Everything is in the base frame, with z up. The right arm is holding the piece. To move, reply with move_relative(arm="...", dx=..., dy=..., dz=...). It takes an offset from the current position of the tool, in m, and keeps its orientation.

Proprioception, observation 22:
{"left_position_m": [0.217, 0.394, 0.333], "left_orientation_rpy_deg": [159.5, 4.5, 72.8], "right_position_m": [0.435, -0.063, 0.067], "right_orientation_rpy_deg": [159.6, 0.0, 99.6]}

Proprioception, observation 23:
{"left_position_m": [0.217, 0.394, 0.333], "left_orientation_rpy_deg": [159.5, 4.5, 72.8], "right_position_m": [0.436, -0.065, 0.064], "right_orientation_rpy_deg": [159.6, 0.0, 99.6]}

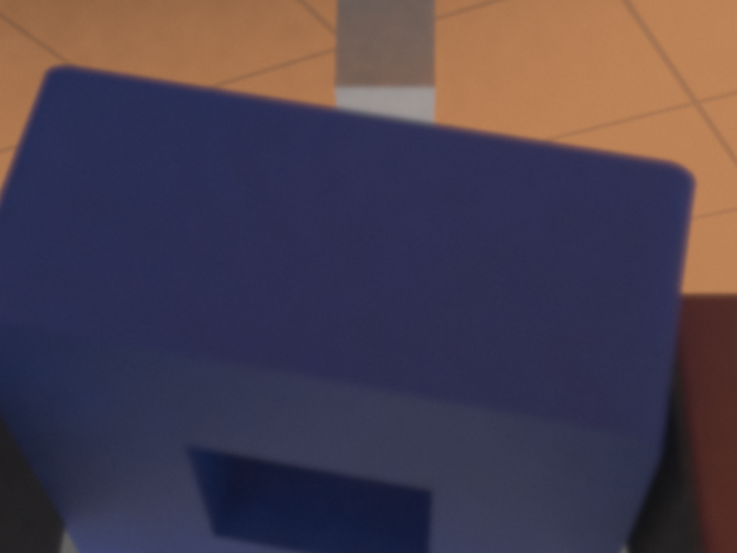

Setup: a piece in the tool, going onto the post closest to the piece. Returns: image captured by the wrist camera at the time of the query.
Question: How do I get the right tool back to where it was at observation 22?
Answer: move_relative(arm="right", dx=-0.001, dy=0.002, dz=0.003)
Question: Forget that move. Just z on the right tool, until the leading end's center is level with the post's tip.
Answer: move_relative(arm="right", dx=0.000, dy=0.000, dz=-0.015)
